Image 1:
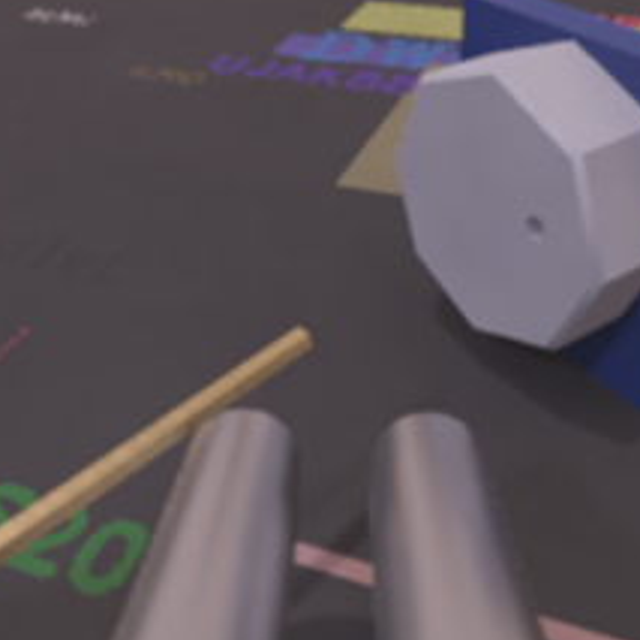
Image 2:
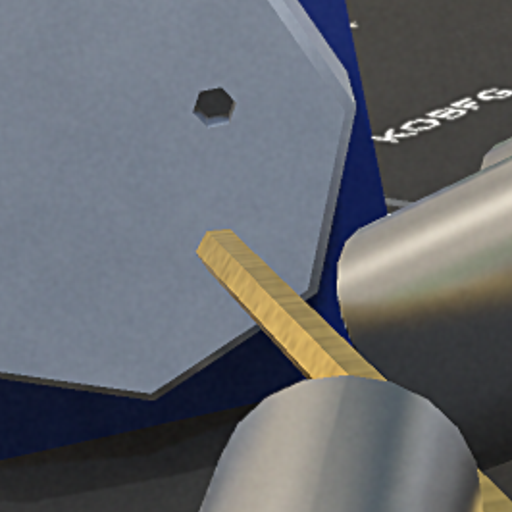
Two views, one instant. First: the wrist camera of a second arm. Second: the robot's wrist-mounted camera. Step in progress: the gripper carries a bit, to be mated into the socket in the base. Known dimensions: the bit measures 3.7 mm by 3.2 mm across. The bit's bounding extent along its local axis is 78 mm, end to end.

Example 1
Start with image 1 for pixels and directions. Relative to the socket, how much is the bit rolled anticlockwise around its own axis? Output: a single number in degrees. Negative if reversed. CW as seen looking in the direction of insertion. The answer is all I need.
-11

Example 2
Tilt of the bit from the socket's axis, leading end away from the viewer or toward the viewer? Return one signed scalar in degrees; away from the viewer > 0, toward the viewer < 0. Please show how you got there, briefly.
If it were straight, the bit would be seen about 68° from end-on
It's seen about 58° from end-on
Its rear end leans 68 - 58 = 10° toward the viewer, so its leading end points away from the viewer
Answer: +10

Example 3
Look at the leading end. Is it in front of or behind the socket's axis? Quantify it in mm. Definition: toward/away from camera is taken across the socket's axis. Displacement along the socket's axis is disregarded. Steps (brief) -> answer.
Image 1: leading end at x=303, y=338, socket at x=535, y=228
Image 2: leading end at x=218, y=248, socket at x=214, y=107
Let g be the gap along the axis, d the offset away from image 1's camera, and s the offset downward in image 1
s ≈ 0.8 mm
In image 1 it looks 34.2 mm out along the axis: 0.77 g + 0.63 d = 34.2
In image 2 it looks 11.2 mm out along the axis: 0.23 g + 0.8 d + 0.56 s = 11.2
Solving: g = 43.7 mm, d = 0.9 mm
Answer: 0.9 mm behind
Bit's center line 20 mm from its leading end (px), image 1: x=189, y=416
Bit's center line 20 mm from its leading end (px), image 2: x=283, y=316
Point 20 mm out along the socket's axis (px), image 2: x=214, y=159
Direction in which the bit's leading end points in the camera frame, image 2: [-0.39, -0.14, 0.91]
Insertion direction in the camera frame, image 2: [-0.17, -0.20, 0.96]
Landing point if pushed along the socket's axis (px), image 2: x=218, y=116
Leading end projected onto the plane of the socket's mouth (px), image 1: x=536, y=234
